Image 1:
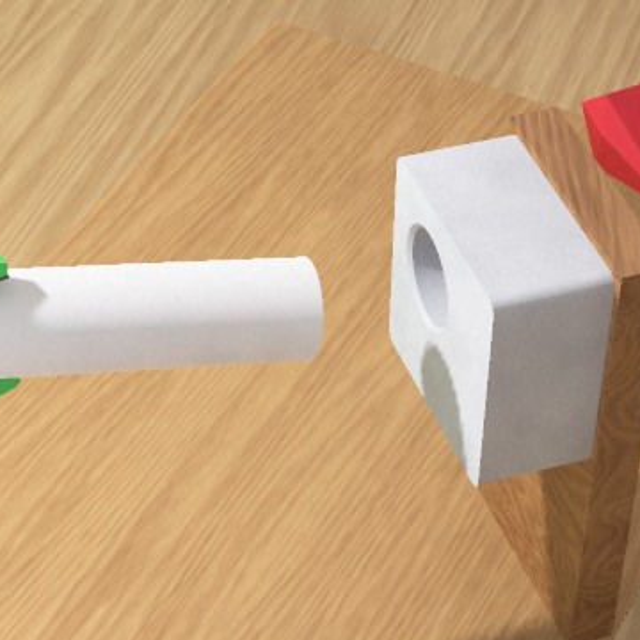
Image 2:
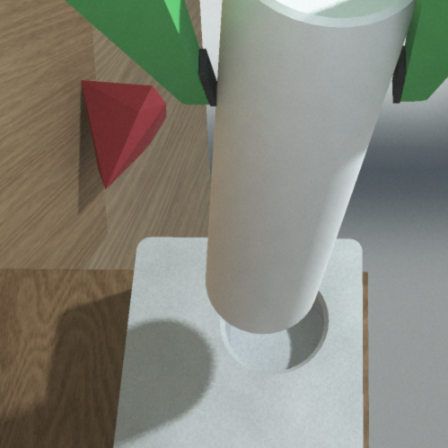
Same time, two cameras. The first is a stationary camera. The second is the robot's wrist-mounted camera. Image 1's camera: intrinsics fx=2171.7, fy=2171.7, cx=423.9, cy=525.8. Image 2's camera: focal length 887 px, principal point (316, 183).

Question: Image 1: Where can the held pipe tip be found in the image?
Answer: (306, 308)
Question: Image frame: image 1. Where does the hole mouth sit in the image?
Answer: (426, 278)
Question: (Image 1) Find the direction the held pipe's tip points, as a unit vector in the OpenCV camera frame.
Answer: [0.93, -0.08, 0.36]
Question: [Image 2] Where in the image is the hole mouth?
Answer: (274, 320)
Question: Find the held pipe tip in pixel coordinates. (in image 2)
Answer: (262, 280)
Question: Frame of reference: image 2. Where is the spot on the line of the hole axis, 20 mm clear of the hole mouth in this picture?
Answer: (269, 298)
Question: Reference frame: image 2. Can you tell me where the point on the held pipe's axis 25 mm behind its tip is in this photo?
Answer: (270, 238)
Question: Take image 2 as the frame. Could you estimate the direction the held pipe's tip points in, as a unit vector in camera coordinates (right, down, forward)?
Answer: [-0.13, 0.49, 0.86]
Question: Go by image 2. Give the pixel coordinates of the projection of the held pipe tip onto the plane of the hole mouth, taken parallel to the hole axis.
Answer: (271, 323)
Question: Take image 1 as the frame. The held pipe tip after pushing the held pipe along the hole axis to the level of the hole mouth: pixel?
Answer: (427, 282)
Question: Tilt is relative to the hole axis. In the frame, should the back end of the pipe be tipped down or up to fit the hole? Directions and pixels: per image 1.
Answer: down
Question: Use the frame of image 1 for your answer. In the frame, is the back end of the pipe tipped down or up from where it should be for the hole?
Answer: up
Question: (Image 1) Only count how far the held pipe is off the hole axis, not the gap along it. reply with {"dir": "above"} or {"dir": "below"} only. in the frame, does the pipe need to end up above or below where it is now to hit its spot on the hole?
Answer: {"dir": "above"}
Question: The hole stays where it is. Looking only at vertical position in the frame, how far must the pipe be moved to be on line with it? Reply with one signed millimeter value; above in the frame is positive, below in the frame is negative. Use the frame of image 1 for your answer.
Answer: +1 mm
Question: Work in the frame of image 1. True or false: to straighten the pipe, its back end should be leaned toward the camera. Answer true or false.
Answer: false
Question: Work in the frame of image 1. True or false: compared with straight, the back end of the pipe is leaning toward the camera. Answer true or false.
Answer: true
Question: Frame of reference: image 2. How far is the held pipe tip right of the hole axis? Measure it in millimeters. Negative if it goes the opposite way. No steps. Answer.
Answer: -1
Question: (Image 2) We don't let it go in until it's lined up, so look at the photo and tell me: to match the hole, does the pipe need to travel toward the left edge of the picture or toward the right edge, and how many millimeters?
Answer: Toward the right edge, 1 mm
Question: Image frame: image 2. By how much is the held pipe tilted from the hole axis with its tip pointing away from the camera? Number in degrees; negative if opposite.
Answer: -1
